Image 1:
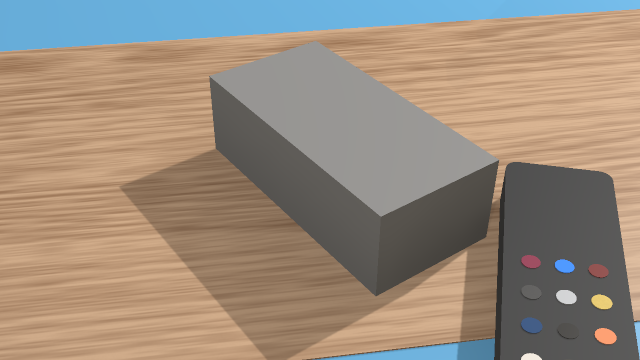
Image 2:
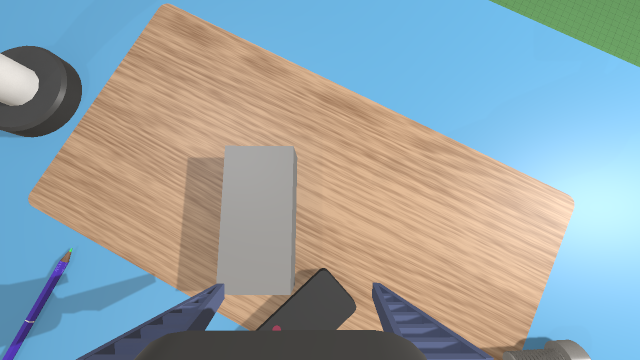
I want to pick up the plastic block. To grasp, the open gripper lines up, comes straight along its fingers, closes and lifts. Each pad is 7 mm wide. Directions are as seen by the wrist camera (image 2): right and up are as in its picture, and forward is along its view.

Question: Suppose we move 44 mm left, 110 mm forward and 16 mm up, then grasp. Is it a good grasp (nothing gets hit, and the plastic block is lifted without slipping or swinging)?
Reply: Yes.

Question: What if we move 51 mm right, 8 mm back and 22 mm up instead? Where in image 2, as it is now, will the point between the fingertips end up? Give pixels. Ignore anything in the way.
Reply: [418, 247]
